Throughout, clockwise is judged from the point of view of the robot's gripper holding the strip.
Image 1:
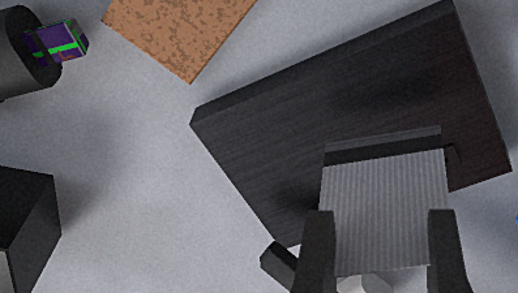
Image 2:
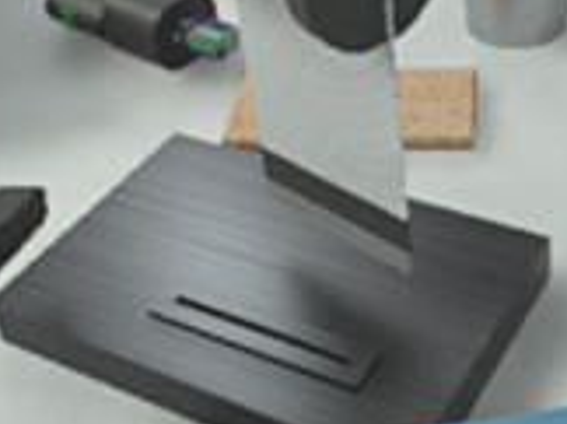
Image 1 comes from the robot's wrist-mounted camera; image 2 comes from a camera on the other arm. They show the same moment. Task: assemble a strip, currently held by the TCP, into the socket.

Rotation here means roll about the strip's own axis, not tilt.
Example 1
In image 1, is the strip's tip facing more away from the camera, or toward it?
away
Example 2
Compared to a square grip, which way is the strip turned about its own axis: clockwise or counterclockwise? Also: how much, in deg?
counterclockwise, 9.9°
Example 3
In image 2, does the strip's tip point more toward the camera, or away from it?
away
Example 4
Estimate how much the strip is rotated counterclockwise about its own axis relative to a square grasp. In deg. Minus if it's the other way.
9.9
